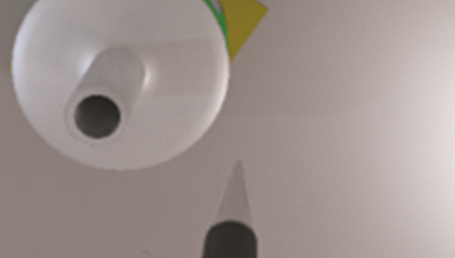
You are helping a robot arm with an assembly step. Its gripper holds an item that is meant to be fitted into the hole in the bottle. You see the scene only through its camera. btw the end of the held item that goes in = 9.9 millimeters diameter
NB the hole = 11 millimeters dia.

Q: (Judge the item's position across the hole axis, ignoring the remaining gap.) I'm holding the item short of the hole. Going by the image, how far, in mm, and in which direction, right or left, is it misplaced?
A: 34 mm, right
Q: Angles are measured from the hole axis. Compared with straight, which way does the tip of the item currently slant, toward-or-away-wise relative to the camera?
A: Toward the camera
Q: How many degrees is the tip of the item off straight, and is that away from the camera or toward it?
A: 2°, toward the camera
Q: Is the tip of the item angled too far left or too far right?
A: Too far right
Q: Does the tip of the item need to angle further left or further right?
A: Further left
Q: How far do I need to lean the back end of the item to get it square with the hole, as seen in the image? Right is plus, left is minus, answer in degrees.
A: 3°
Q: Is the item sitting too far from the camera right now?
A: Yes
